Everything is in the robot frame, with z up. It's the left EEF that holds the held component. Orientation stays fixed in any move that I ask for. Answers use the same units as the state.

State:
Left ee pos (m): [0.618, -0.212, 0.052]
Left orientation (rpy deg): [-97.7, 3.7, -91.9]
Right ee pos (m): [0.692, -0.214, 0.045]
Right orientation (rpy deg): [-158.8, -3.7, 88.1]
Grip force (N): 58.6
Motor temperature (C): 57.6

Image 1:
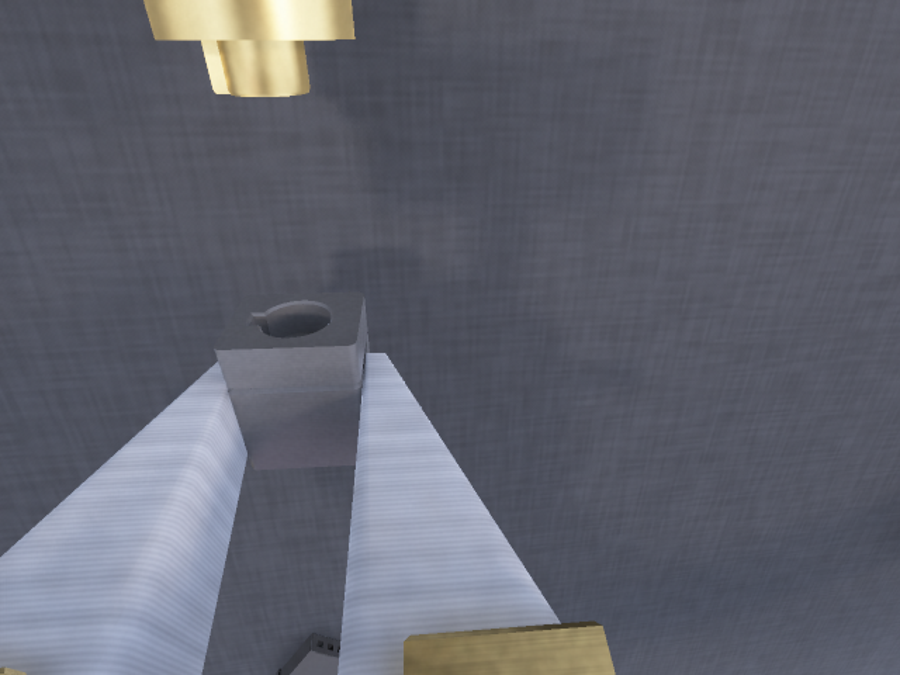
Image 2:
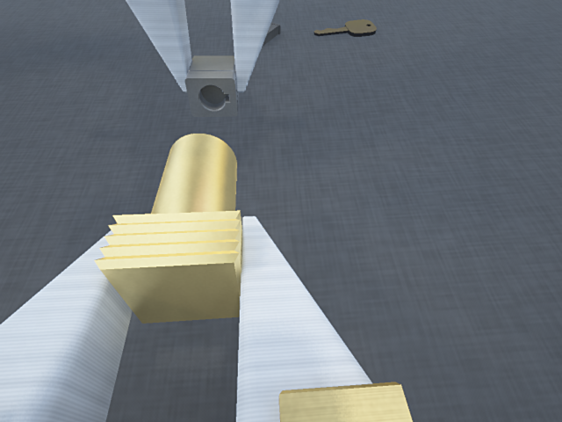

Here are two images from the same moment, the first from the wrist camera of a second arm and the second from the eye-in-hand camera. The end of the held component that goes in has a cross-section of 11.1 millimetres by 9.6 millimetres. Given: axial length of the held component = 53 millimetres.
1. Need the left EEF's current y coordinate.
-0.212
